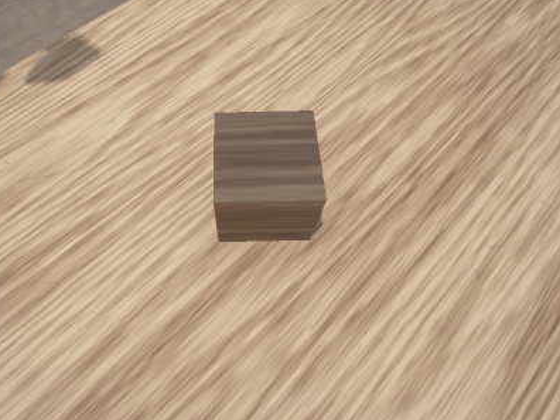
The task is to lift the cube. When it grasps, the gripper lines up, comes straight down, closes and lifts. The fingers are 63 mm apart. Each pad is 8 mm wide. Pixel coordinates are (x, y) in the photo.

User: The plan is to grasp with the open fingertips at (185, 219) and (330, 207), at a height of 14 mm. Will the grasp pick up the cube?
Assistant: Yes.
